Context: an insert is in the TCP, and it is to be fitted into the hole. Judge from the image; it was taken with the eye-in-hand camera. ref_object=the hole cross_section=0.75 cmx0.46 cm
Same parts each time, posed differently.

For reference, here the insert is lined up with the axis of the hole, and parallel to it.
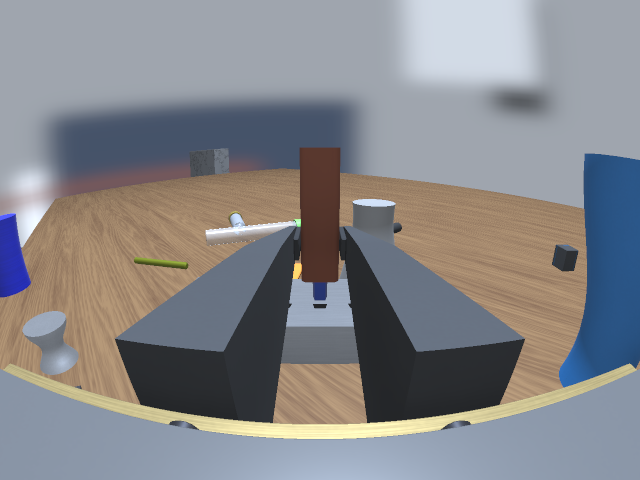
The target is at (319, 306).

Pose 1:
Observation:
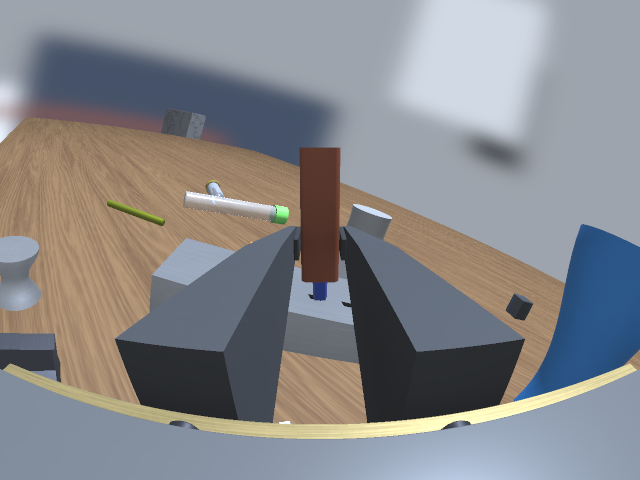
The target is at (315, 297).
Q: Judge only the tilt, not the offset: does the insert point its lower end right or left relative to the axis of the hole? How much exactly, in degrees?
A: right, 17 deg
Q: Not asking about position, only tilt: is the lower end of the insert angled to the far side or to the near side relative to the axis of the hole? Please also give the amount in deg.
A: far side, 3 deg
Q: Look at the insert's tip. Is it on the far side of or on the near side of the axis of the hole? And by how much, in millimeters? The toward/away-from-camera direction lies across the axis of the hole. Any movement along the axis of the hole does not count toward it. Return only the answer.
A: near side, 1.7 mm

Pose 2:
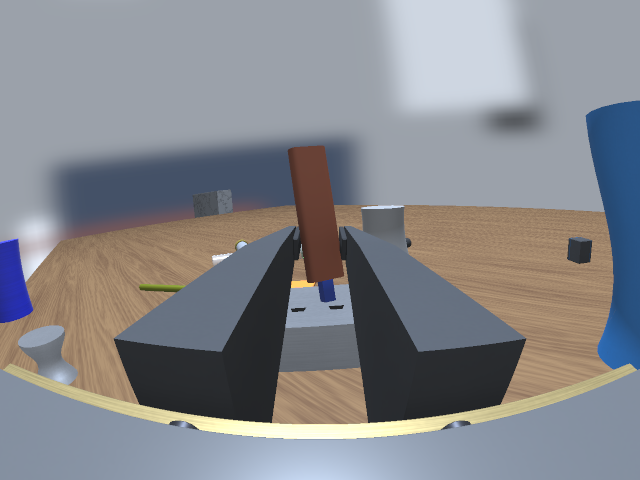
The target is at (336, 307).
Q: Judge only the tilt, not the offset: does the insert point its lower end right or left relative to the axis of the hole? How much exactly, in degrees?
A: right, 5 deg
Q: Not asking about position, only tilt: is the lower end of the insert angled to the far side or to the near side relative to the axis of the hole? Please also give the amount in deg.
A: near side, 8 deg
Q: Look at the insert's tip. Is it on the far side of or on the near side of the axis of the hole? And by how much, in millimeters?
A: far side, 2.3 mm

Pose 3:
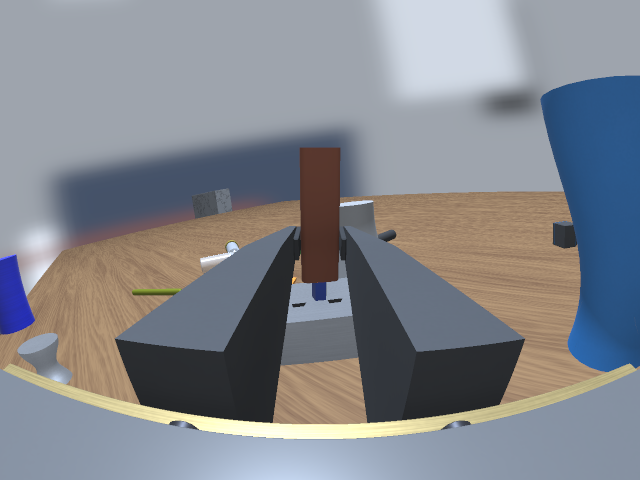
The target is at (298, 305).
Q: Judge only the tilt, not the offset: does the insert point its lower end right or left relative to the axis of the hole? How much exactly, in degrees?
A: left, 7 deg
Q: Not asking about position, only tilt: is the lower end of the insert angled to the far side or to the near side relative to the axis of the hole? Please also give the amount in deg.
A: far side, 7 deg
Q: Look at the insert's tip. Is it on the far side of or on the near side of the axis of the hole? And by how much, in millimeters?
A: far side, 1.9 mm

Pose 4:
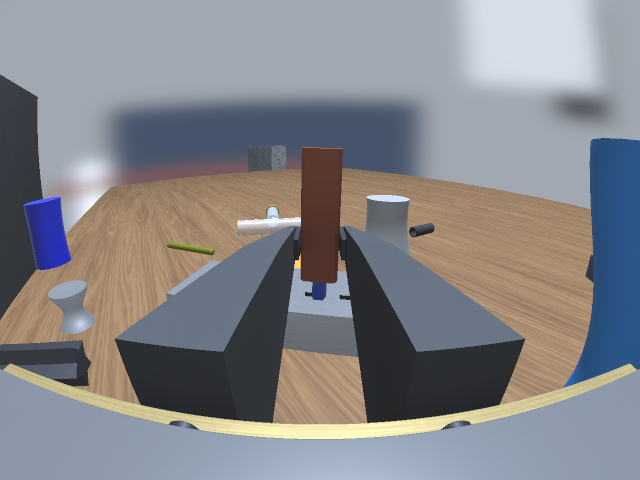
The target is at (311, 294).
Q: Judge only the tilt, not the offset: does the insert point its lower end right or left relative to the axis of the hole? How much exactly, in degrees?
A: left, 1 deg
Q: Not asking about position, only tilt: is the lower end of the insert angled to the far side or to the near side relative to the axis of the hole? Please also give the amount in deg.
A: far side, 2 deg
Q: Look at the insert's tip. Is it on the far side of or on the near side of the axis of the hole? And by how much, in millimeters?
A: near side, 4.5 mm

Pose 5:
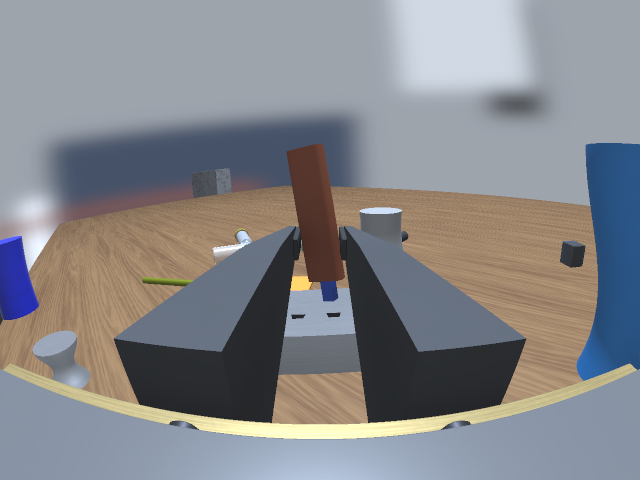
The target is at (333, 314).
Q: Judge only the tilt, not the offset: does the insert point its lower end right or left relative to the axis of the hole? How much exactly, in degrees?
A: right, 6 deg
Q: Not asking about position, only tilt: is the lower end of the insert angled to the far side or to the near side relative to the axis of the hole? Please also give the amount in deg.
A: near side, 6 deg
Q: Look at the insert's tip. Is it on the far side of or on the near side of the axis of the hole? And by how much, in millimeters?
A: near side, 2.4 mm
